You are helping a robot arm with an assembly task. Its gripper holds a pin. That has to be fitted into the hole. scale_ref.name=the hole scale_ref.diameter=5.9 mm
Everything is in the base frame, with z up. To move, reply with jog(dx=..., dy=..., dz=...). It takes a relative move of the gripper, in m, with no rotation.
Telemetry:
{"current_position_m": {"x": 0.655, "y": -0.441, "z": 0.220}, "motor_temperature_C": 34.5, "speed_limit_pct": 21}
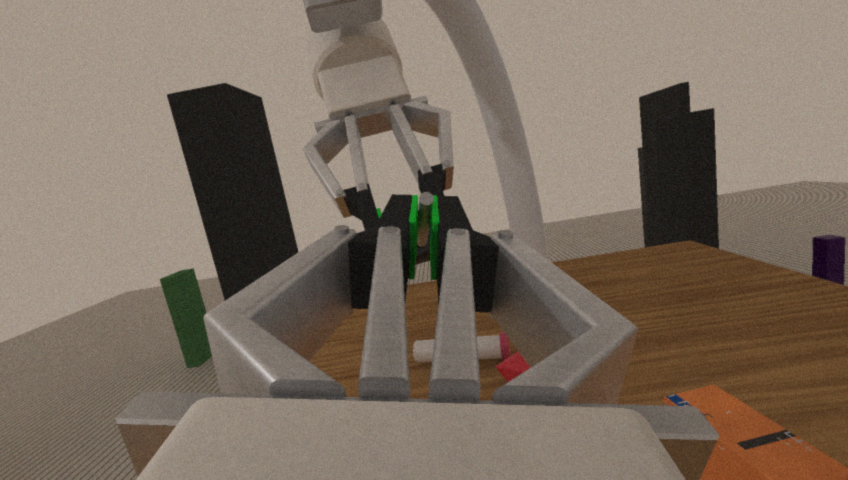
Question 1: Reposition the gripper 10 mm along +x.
jog(dx=0.010, dy=0.000, dz=0.000)
